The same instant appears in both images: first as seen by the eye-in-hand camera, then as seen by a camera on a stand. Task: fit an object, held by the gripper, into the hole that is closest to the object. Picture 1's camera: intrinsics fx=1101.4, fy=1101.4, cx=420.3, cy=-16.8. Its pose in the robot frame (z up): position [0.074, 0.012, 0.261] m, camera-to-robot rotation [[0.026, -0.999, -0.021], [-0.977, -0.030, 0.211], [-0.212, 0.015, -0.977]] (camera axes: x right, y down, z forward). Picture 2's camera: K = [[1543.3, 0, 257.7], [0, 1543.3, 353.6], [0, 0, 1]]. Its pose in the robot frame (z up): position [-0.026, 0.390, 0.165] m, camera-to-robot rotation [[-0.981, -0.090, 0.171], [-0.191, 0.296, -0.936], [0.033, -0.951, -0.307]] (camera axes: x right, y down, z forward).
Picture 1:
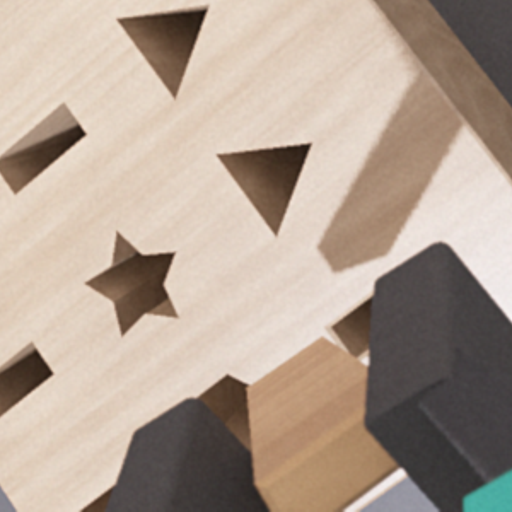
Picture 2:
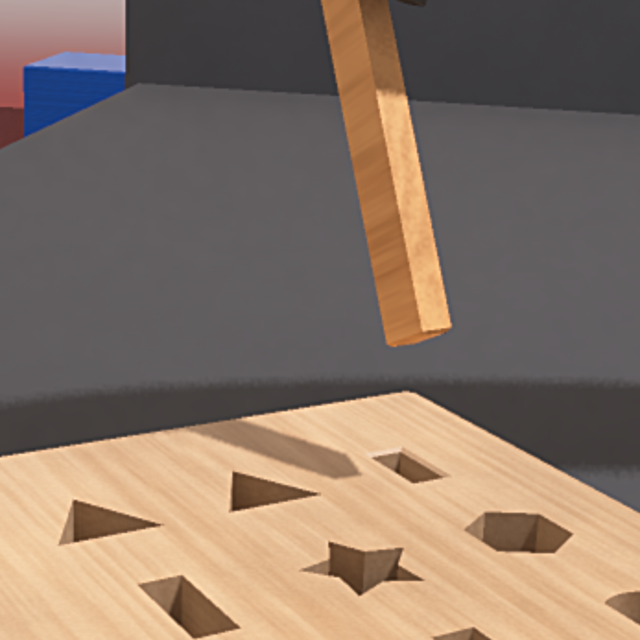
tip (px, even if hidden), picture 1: (294, 377)
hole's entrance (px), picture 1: (373, 320)
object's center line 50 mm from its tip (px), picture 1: (312, 407)
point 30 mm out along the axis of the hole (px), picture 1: (331, 372)
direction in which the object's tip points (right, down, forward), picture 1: [-0.16, 0.26, 0.95]
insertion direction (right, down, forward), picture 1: [0.21, -0.01, 0.98]
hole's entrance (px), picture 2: (407, 464)
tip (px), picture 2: (419, 339)
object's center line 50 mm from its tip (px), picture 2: (375, 113)
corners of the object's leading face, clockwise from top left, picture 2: (392, 346), (424, 335), (446, 332), (414, 343)
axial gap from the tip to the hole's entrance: 31 mm
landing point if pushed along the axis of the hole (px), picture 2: (409, 476)
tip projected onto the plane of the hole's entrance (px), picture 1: (342, 323)
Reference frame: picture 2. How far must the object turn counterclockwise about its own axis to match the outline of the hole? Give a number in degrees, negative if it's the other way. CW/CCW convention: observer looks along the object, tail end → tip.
4.7
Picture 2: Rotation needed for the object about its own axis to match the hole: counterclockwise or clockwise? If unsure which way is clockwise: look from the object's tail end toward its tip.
counterclockwise
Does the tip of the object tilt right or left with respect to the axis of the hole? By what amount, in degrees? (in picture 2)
right, 14.7°
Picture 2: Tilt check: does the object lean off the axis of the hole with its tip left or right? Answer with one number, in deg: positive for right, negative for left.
14.7
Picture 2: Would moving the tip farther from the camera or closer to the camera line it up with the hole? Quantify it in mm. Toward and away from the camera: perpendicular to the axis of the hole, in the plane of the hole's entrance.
farther, 7 mm
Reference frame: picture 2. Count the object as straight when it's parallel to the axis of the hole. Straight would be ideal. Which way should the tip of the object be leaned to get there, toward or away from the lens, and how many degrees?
Away from the lens, 22.4°
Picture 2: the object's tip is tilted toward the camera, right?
yes
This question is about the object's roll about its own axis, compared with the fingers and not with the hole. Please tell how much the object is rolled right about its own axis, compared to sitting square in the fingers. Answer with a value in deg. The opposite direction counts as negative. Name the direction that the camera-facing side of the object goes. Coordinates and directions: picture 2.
0.4
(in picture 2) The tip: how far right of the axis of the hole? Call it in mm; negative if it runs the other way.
1
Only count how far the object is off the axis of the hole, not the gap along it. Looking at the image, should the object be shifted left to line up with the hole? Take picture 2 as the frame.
Yes
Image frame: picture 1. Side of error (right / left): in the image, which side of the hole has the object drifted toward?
Left
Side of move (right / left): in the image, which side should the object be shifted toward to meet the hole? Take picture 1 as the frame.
Right
